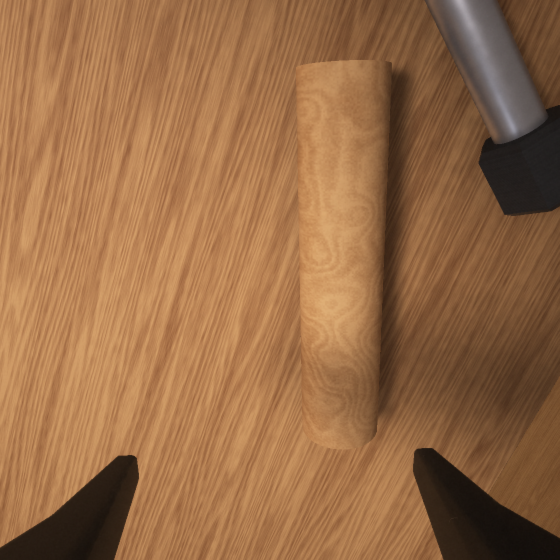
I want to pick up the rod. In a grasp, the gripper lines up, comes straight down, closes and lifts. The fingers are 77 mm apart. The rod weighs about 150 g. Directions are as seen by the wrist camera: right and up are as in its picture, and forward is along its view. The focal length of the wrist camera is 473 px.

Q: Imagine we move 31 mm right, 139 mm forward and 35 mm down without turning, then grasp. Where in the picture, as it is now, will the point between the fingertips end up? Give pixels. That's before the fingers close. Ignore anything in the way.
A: (332, 430)

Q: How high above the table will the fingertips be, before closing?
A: 15 mm

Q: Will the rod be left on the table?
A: Yes
